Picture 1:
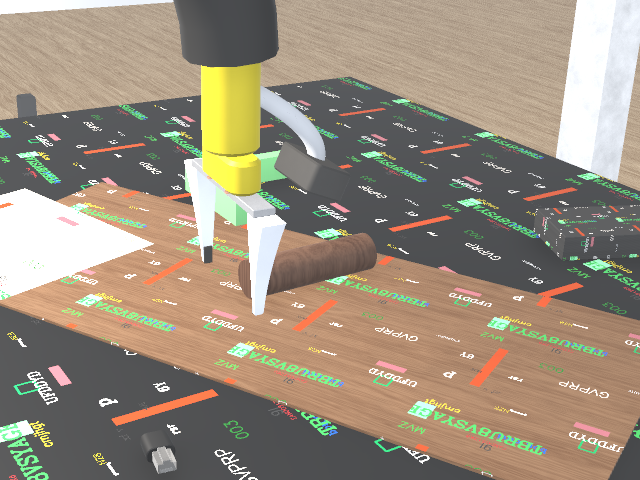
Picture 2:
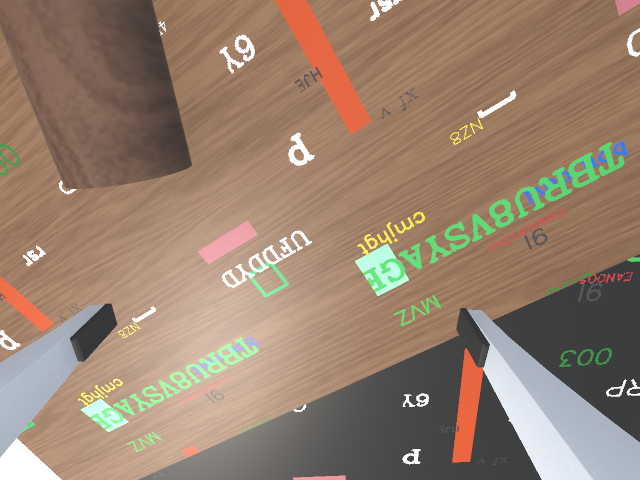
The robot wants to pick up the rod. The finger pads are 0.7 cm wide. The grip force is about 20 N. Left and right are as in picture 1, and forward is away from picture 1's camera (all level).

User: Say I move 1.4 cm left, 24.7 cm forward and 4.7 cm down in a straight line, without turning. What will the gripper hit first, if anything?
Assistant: The rod
